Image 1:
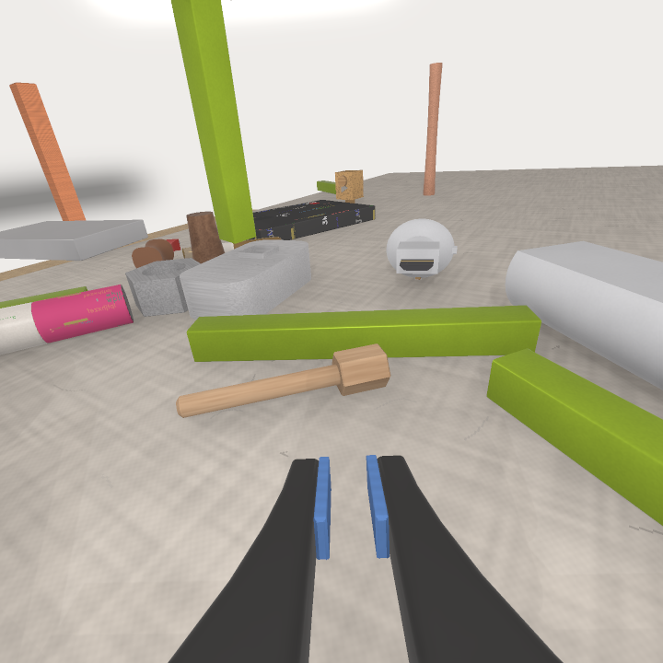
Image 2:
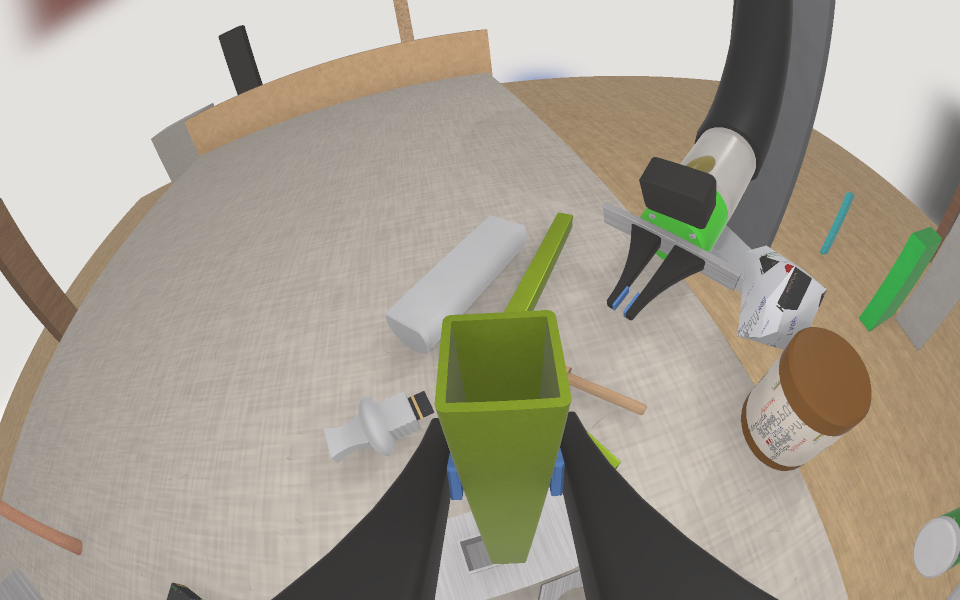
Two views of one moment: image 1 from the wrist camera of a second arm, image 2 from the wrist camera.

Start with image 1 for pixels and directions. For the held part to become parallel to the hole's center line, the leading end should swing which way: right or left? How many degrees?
0°

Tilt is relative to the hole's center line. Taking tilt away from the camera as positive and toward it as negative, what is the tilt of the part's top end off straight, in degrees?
-5°

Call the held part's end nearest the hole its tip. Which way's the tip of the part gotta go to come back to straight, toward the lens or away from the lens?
Toward

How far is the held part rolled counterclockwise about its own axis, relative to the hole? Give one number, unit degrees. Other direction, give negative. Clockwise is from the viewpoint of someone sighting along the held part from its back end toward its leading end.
-17

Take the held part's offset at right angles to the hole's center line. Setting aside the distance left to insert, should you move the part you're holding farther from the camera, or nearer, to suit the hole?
Farther

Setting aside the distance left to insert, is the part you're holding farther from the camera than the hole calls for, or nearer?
Nearer
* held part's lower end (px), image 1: (237, 237)
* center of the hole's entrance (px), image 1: (258, 249)
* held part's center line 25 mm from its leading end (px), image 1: (229, 189)
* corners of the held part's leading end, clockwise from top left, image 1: (218, 238), (240, 231), (257, 236), (235, 243)
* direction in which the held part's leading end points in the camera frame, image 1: [0.05, 0.84, 0.54]
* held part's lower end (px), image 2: (508, 547)
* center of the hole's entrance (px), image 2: (480, 551)
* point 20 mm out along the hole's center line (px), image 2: (474, 548)
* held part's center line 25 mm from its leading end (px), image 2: (508, 537)
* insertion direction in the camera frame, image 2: [0.11, 0.69, 0.72]
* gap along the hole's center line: 9.8 mm
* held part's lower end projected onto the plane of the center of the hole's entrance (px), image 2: (509, 549)
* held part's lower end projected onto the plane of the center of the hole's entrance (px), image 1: (241, 254)

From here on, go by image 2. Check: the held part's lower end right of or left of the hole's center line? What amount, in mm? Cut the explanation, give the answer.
right, 13.3 mm

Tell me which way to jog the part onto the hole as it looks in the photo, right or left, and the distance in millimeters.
Left, 13.3 millimeters
